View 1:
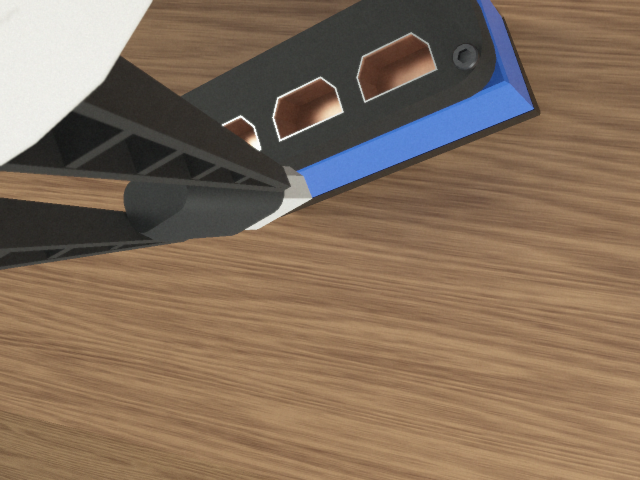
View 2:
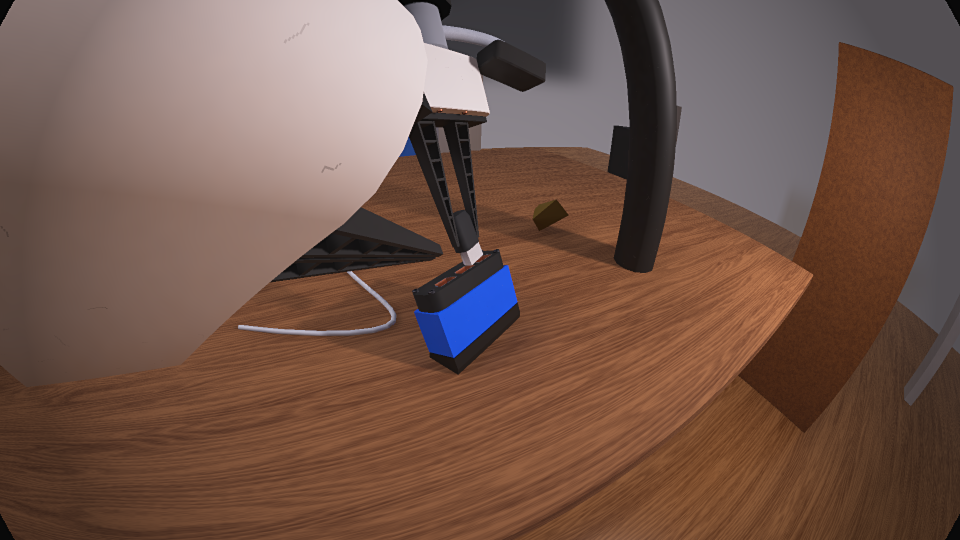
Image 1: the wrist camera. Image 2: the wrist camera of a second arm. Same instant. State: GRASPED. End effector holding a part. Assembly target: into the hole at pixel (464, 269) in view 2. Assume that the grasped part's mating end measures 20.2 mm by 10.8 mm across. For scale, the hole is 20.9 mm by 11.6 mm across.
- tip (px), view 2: [472, 260]
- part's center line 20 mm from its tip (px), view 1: [229, 196]
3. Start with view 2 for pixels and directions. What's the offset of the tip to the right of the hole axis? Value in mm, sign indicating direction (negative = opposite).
10.2
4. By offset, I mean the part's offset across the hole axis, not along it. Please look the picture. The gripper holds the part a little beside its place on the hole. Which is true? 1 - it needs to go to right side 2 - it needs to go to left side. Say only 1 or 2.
2
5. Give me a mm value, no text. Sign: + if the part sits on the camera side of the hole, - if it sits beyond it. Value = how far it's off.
24.0
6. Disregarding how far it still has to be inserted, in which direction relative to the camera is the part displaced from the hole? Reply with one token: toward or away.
toward
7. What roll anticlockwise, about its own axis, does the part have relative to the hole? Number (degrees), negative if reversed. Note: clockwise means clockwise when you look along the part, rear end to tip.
5.4
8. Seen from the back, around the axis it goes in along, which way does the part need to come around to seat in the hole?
Clockwise
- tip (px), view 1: [277, 196]
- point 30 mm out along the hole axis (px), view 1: [248, 87]
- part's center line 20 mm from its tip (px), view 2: [465, 240]
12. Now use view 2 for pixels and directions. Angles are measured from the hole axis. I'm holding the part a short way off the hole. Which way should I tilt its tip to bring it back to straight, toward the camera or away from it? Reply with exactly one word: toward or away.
toward
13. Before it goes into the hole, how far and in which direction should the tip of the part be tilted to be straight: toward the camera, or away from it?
4.9° toward the camera
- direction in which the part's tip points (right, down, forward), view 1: [0.54, -0.06, 0.84]
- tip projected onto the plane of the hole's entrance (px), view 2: [476, 273]
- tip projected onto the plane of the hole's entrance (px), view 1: [299, 197]
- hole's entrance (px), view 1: [304, 107]
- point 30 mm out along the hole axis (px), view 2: [455, 240]
